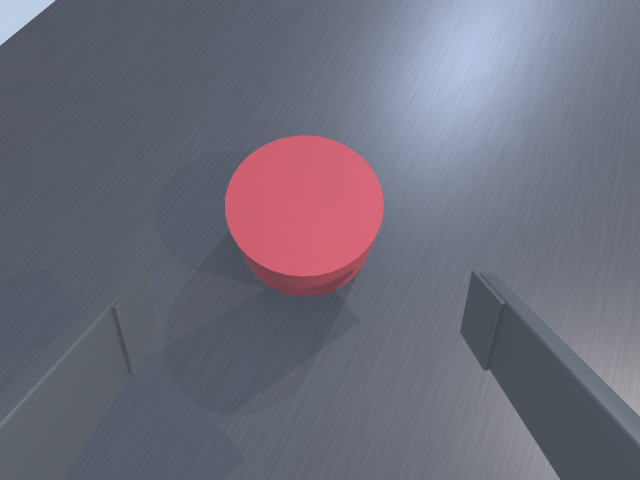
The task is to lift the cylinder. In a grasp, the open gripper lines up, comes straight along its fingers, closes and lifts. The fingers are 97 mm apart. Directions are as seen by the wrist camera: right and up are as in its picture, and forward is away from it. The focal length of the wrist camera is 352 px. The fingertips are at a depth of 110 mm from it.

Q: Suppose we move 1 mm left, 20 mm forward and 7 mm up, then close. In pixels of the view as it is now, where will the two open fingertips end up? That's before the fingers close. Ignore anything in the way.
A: (177, 277) and (441, 275)

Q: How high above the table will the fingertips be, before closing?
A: 24 mm

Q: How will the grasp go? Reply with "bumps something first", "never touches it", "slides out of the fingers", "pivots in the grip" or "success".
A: slides out of the fingers

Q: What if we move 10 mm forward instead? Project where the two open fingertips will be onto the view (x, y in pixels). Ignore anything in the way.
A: (168, 299) and (453, 297)

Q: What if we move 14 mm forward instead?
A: (173, 297) and (448, 295)

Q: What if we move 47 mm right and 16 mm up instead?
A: (306, 253) and (614, 251)
